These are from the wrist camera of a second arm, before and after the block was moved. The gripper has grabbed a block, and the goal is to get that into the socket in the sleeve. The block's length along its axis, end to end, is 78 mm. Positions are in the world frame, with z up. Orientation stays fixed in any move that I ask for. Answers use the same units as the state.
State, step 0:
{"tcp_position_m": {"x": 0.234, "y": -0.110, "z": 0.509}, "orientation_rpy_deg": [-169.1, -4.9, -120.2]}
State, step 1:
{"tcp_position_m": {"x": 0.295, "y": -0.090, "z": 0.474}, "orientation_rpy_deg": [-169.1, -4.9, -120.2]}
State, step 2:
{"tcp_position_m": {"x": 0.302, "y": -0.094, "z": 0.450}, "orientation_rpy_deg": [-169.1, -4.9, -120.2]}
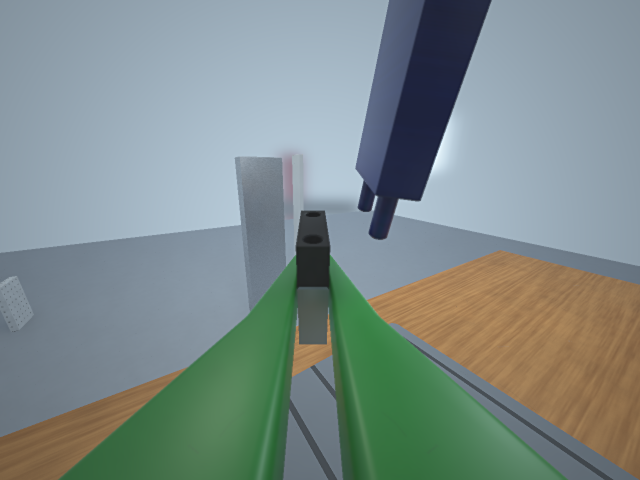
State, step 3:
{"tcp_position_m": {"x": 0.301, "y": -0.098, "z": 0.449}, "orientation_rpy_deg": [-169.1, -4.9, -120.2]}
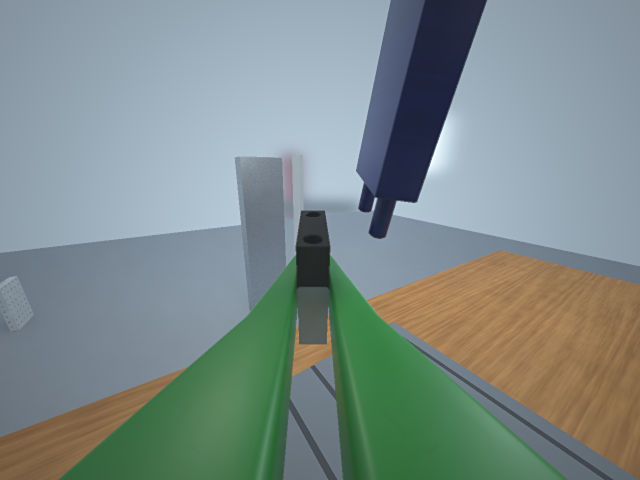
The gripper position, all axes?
{"x": 0.301, "y": -0.098, "z": 0.449}
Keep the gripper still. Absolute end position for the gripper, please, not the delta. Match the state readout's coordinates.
{"x": 0.301, "y": -0.098, "z": 0.449}
